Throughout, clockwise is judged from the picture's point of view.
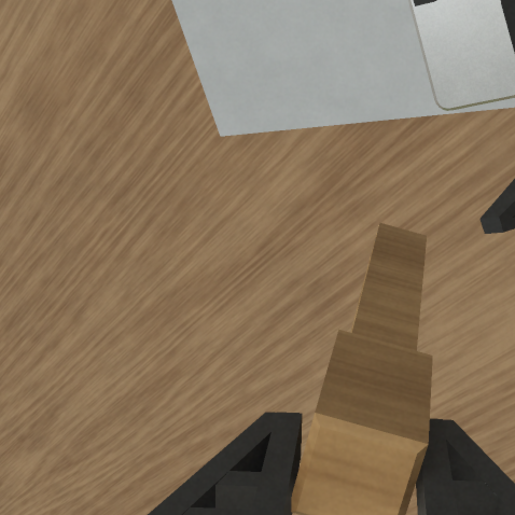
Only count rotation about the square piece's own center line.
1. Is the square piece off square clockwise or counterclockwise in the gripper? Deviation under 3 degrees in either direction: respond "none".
clockwise
